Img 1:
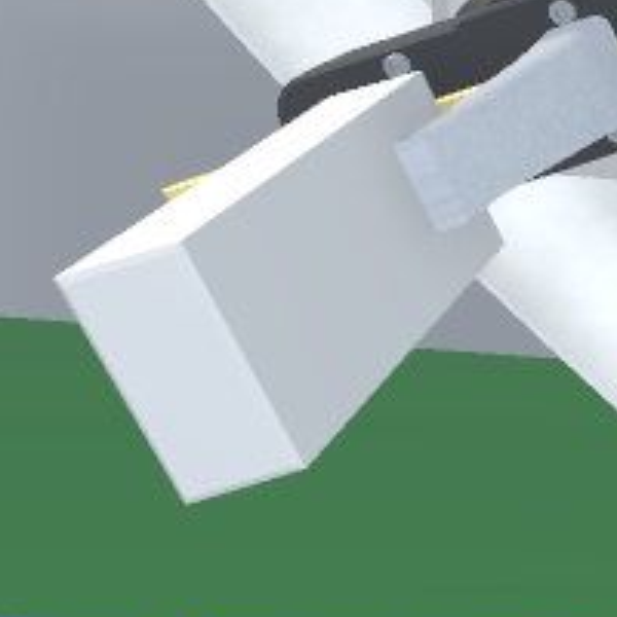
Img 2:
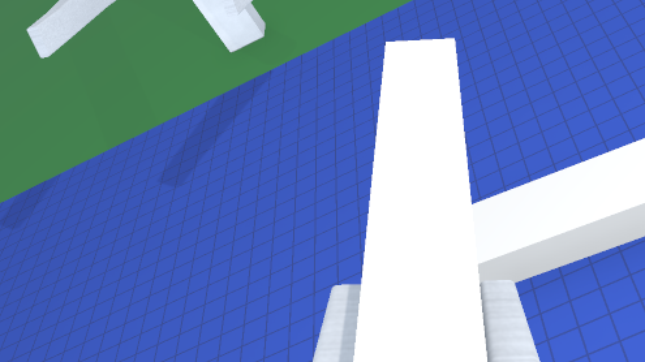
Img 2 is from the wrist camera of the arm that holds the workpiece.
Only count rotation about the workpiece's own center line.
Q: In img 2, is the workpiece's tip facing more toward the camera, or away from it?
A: away
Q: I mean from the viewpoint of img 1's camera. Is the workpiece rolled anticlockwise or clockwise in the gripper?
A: clockwise
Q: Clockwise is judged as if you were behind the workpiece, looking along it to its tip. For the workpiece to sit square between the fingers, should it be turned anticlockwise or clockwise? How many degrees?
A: clockwise, 1.9 deg
